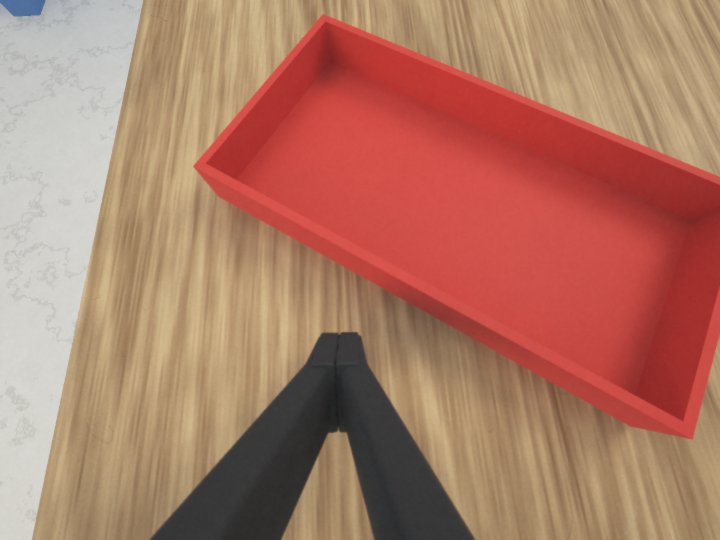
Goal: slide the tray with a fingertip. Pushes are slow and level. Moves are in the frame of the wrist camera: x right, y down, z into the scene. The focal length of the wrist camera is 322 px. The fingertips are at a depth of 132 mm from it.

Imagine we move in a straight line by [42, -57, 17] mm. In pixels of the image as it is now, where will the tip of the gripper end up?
[432, 228]

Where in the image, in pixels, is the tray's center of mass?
[454, 200]

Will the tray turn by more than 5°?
No.
